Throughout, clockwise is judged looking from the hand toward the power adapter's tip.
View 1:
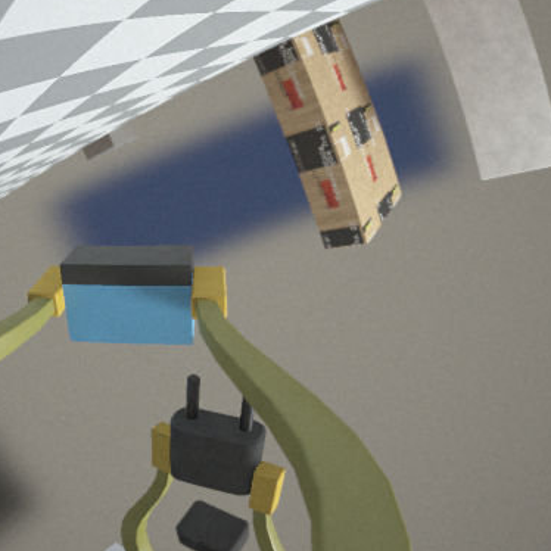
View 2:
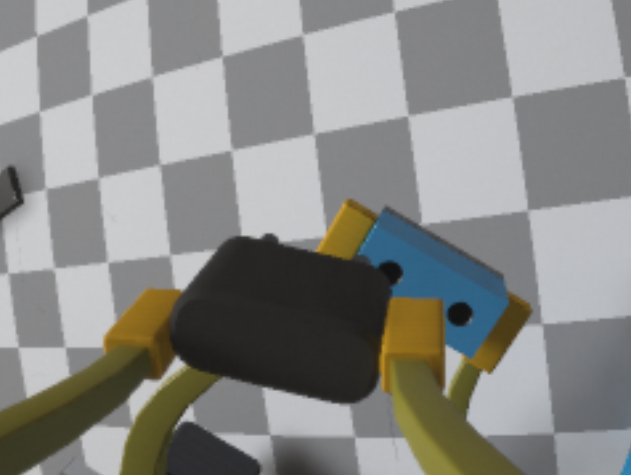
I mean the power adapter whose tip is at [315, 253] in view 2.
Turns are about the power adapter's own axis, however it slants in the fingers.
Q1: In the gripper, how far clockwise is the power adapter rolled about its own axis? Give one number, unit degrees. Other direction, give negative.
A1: 12

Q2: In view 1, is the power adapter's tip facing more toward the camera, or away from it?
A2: toward
